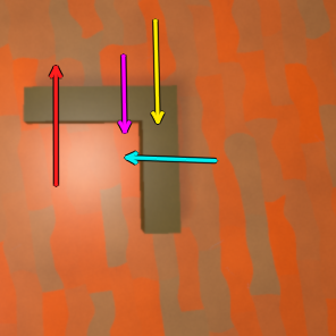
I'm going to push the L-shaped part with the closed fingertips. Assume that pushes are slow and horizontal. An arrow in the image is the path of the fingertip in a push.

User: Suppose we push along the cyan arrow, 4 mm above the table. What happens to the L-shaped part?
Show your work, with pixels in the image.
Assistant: The push goes from (215, 160) to (127, 157).
In the image, it goes mostly left.
The center of mass is at (124, 134).
The push's line passes below the center of mass.
Pushing left, below the center of mass, turns it clockwise.
Answer: It slides, and turns clockwise by about 15° (seen from above).
